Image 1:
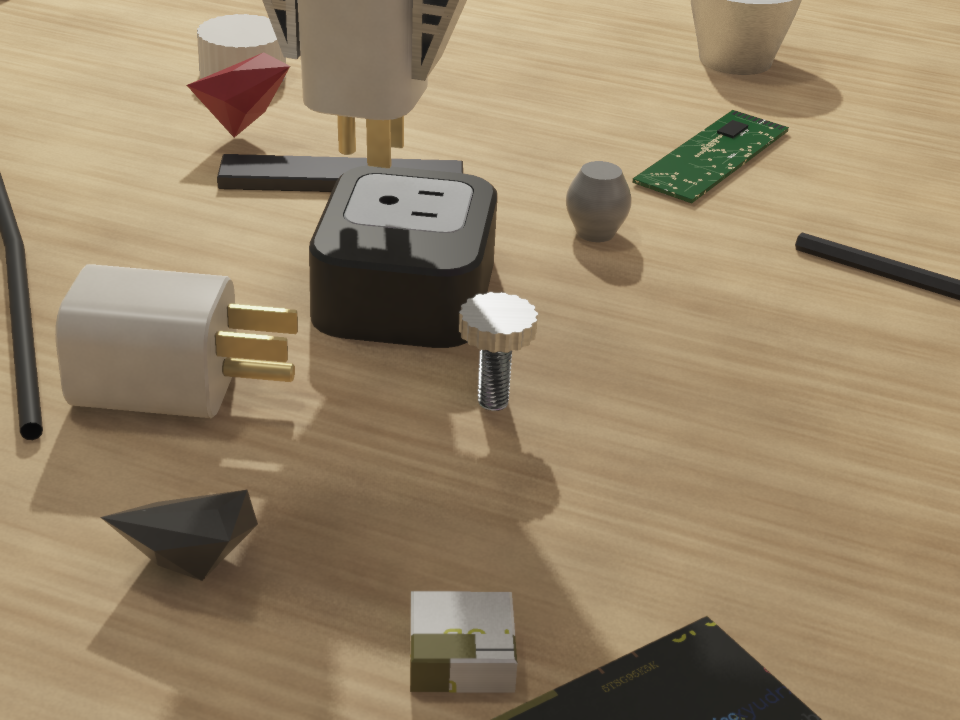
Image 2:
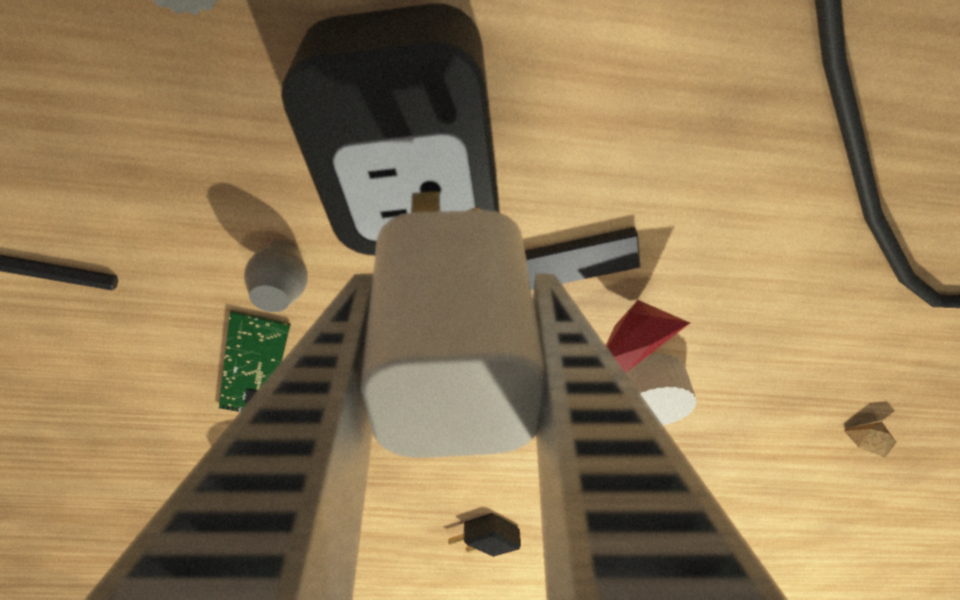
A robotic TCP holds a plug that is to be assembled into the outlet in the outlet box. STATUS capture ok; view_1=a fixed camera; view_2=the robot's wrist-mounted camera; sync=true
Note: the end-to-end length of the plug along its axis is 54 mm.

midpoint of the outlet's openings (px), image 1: [409, 202]
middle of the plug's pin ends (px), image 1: [368, 154]
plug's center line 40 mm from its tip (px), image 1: [364, 14]
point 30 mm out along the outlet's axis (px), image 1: [411, 102]
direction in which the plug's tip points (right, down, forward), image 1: [-0.02, 0.83, 0.56]
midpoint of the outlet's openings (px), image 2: [408, 192]
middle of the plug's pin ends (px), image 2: [449, 215]
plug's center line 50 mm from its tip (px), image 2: [455, 393]
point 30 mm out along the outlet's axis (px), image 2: [399, 272]
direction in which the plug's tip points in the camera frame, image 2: [-0.06, -0.73, 0.69]
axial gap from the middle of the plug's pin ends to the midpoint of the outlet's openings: 15 mm
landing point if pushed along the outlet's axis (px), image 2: [450, 179]
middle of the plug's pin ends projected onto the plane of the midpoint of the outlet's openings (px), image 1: [367, 202]

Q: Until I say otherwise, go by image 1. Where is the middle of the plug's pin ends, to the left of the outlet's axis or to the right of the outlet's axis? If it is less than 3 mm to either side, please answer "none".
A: left

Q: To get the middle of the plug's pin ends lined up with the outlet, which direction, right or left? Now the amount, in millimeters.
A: right, 12 mm

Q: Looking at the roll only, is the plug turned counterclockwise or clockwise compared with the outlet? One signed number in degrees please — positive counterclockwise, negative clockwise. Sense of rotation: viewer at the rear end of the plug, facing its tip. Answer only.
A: -6.6

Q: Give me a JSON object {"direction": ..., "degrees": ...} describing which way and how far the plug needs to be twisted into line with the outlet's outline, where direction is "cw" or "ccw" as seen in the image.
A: {"direction": "ccw", "degrees": 6.6}

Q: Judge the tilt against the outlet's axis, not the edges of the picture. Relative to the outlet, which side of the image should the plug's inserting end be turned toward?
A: Left

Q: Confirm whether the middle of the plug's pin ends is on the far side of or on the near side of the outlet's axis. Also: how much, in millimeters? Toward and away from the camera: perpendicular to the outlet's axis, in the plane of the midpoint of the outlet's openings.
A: 0 mm

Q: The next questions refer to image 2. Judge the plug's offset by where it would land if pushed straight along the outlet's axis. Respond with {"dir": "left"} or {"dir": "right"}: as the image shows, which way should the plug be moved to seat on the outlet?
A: {"dir": "left"}

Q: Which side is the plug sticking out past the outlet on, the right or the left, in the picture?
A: right
